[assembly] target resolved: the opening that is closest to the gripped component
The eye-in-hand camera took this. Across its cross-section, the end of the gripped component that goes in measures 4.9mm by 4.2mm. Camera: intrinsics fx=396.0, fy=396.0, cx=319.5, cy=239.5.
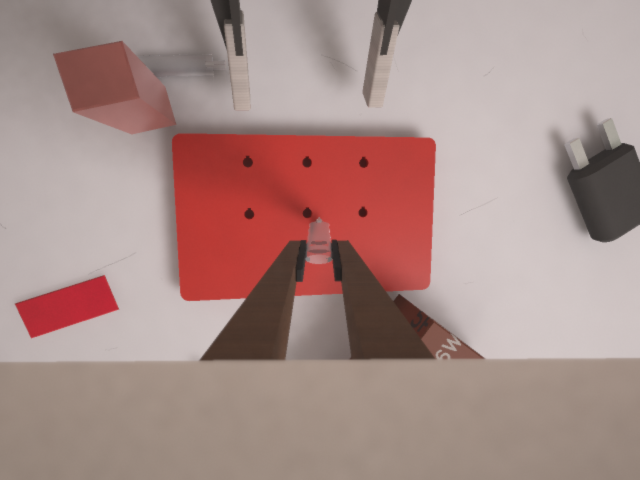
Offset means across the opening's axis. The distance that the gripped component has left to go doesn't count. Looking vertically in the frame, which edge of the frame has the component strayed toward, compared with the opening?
The bottom edge
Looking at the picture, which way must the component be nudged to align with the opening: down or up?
Up
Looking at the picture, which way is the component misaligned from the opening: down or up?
Down
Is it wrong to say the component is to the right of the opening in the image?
No
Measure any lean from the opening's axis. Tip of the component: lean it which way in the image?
Left
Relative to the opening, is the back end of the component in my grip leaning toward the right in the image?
No
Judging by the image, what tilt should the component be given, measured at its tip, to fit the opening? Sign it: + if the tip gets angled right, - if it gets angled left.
-9°
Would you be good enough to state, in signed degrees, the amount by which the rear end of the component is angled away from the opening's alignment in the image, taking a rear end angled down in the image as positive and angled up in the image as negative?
+5°
